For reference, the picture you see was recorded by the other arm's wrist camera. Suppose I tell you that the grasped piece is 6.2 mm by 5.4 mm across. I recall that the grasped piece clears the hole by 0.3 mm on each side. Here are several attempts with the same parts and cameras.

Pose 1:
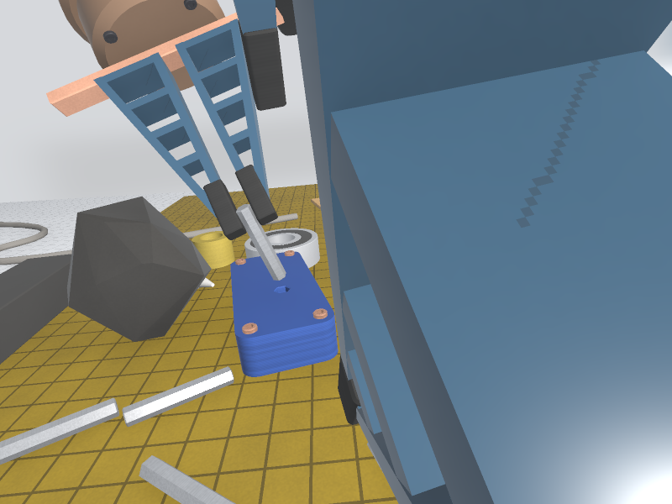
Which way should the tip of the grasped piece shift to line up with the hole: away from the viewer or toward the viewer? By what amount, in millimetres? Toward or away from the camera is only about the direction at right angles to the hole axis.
1.8 mm away

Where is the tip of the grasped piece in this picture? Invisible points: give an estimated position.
[280, 276]

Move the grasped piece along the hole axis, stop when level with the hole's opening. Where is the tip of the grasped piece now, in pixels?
[282, 291]

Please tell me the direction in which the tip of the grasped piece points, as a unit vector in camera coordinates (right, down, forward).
[0.34, 0.79, 0.50]

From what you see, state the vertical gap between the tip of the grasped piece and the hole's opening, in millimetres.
6.7

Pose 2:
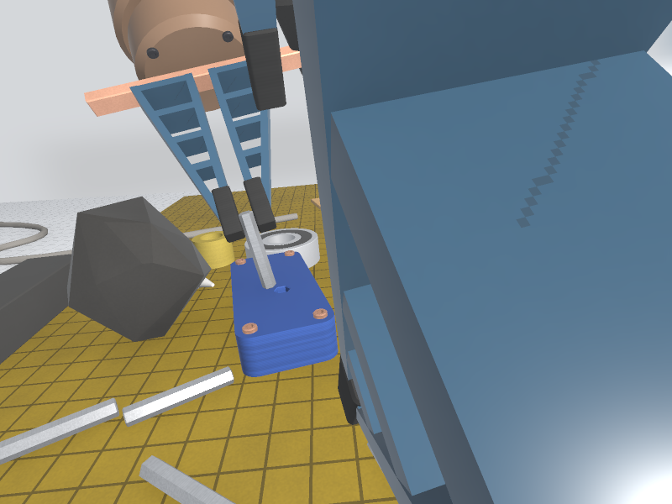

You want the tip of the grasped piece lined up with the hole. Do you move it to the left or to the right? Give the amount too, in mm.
5.2 mm right

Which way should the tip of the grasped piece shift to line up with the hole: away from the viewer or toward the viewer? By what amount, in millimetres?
4.4 mm toward

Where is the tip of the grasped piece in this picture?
[269, 286]

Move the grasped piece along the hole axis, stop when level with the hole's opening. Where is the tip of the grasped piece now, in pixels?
[269, 287]

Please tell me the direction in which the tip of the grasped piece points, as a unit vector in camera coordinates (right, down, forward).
[0.23, 0.90, 0.38]

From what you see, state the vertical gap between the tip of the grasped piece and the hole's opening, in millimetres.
0.6

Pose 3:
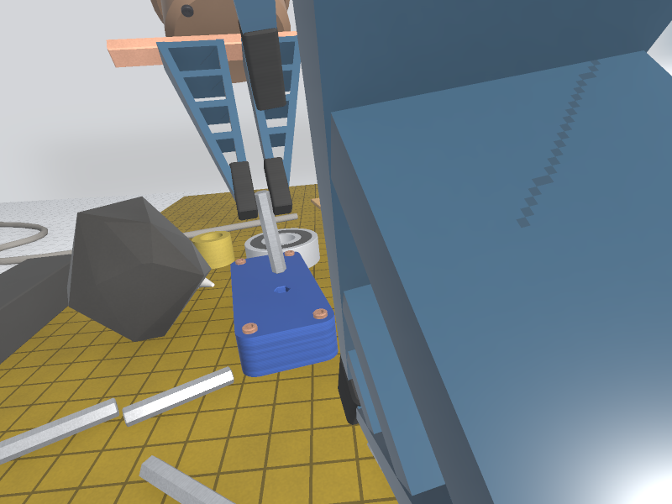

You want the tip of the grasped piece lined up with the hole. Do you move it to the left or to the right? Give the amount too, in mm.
0.0 mm

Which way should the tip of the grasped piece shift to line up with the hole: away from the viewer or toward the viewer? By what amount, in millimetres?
0.3 mm away

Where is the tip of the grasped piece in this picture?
[279, 270]

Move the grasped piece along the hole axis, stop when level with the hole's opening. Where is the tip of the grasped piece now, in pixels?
[282, 289]

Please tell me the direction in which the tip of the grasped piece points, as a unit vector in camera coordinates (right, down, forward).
[0.15, 0.91, 0.39]

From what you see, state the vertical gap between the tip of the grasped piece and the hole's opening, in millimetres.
9.0
